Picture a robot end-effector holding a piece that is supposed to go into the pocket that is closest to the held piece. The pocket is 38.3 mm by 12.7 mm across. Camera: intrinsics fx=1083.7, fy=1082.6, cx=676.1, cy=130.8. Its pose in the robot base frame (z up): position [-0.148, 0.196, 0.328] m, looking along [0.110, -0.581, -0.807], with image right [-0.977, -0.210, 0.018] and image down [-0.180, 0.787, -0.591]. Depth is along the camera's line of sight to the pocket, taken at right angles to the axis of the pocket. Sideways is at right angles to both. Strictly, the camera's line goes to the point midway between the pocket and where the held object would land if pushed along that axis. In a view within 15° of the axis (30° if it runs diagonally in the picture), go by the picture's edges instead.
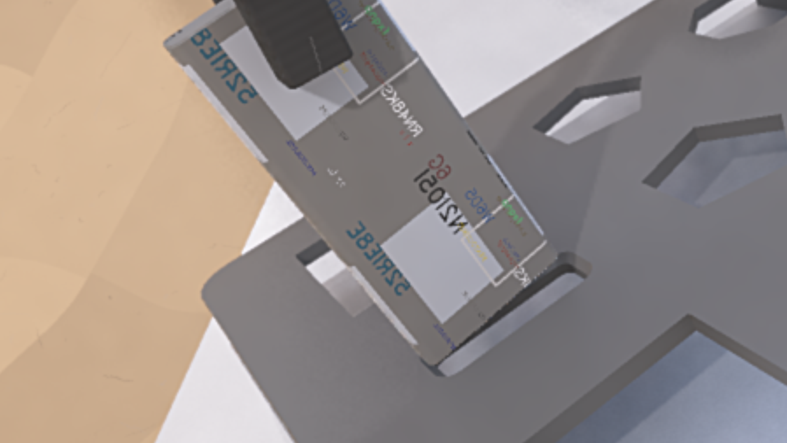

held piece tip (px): [489, 303]
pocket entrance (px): [507, 310]
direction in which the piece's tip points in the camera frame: [0.45, 0.77, 0.45]
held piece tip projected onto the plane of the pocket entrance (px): [493, 312]
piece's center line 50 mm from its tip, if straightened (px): [388, 119]

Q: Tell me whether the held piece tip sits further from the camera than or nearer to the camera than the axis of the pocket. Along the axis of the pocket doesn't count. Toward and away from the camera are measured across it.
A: further

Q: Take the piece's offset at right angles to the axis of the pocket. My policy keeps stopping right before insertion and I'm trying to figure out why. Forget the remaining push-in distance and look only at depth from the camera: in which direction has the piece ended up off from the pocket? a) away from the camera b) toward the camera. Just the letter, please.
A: a

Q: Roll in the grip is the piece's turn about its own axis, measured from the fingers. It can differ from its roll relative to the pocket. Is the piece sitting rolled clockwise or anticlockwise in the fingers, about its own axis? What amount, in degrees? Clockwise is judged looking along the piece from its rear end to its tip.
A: anticlockwise, 1°

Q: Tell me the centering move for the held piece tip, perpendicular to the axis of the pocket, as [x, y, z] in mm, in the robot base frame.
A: [-3.3, -0.2, 1.6]

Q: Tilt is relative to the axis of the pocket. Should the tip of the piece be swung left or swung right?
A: It should be swung left.

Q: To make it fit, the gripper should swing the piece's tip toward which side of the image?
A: Left

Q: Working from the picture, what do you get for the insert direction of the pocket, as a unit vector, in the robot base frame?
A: [-0.42, 0.32, -0.85]
